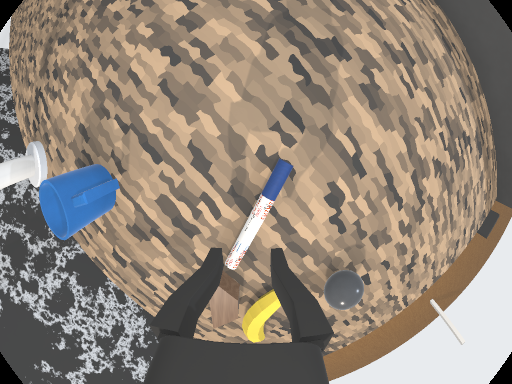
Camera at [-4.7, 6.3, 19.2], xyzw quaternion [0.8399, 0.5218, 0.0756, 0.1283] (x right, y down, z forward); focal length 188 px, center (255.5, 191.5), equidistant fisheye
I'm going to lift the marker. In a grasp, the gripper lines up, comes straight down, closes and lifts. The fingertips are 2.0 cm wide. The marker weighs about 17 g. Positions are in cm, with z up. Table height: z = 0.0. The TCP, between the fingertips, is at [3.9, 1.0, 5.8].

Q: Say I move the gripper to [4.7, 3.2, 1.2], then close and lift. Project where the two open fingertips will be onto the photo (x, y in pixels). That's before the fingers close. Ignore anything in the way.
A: [250, 229] and [288, 229]

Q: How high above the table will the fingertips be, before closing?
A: 1.2 cm

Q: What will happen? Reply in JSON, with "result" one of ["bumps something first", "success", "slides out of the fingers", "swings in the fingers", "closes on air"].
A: {"result": "bumps something first"}
